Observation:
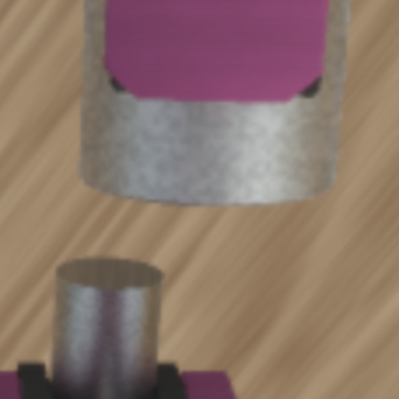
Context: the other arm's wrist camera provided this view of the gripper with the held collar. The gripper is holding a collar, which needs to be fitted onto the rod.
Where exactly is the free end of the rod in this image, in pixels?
[109, 273]
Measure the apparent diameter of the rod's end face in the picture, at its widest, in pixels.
108 px
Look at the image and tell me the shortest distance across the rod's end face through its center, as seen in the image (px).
32 px
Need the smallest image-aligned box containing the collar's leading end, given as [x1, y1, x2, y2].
[79, 156, 333, 208]
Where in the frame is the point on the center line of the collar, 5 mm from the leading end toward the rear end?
[209, 110]
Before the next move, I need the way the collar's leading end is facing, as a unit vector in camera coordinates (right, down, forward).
[0.01, 0.93, 0.36]
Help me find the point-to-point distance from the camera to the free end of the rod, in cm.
12.6 cm
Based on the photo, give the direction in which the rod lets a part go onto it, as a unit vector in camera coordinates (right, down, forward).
[-0.01, 0.92, 0.40]
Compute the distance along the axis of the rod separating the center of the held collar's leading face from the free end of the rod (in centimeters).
0.8 cm
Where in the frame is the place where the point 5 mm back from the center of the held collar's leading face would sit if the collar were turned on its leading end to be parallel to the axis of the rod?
[211, 110]
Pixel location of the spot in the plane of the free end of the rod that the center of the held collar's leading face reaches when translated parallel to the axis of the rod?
[195, 290]
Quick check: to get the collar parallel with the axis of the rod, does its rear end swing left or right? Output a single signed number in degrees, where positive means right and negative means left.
2
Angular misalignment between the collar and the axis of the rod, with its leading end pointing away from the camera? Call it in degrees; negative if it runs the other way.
-2
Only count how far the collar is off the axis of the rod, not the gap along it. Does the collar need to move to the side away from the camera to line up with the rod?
Yes
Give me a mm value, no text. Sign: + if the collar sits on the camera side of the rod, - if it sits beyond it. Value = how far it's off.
3
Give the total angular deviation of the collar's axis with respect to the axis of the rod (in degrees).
3 deg
